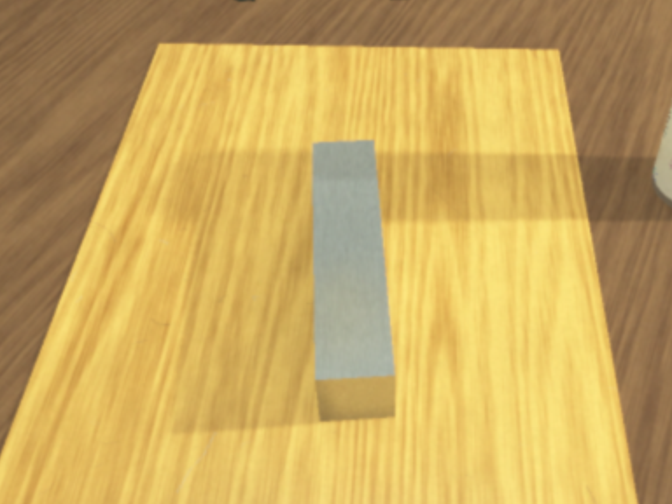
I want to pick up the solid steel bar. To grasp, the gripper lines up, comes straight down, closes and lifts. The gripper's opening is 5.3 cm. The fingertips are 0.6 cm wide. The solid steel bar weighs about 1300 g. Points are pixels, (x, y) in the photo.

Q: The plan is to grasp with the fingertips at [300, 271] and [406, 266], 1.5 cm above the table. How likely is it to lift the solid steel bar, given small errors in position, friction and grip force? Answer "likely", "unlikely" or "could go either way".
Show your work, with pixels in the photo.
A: Way in: clear.
The fingers overlap it by 1.7 cm from their tips.
Width at the pads: 3.3 cm
Once gripped, the pads press on it head-on.
Weight: about 1300 g
Center of mass: [349, 266], 0.1 cm horizontally from the middle of where it's gripped
The pads can hold that.
Answer: likely
